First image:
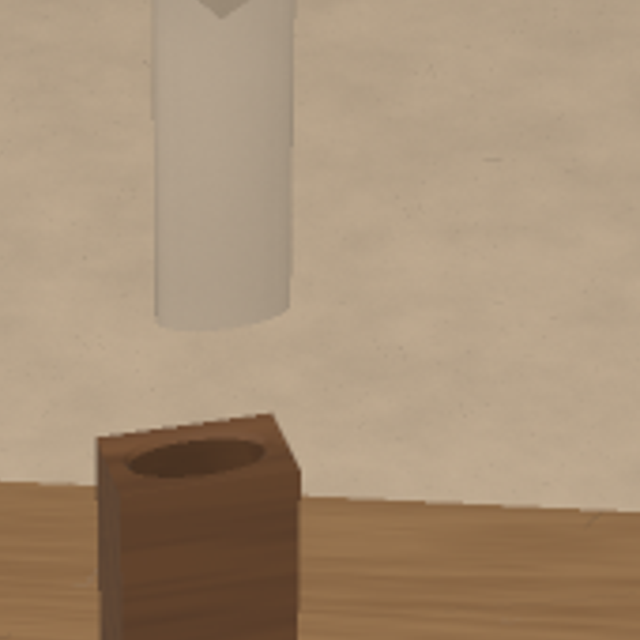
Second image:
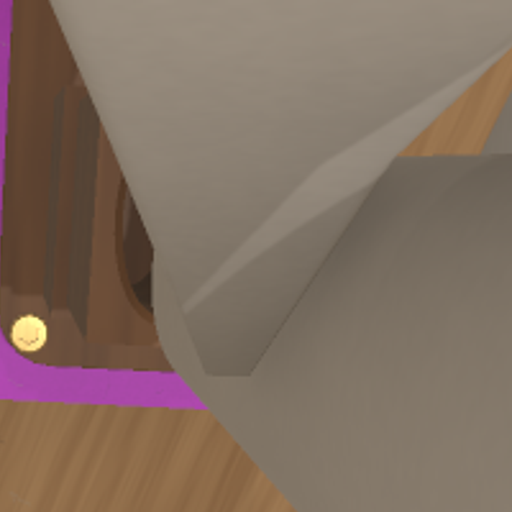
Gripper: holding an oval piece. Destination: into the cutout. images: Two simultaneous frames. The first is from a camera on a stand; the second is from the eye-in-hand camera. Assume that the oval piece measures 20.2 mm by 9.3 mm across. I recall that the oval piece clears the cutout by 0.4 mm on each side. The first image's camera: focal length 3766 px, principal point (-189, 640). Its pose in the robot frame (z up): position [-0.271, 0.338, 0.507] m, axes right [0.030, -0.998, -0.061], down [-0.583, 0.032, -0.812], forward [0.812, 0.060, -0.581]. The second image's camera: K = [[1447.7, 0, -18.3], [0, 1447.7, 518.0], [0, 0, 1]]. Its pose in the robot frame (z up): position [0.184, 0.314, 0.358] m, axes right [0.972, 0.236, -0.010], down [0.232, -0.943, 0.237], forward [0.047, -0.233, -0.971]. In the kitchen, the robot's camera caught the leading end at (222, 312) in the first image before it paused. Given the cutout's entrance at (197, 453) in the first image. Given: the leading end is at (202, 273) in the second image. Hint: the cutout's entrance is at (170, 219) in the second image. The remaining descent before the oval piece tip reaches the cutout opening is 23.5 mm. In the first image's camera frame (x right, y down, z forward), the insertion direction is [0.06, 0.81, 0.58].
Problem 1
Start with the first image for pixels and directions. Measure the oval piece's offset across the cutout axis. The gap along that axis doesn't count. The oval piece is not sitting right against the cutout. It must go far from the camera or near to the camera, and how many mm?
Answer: Near to the camera, by 1.5 mm.
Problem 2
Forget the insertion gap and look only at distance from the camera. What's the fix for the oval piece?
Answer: Move it toward the camera.
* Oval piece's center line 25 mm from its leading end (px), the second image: (248, 297)
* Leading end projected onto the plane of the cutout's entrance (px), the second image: (172, 257)
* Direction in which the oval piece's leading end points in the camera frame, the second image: [0.01, -0.24, 0.97]
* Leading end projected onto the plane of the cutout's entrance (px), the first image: (222, 448)
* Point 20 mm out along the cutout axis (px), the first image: (196, 338)
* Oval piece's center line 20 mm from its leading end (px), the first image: (223, 192)
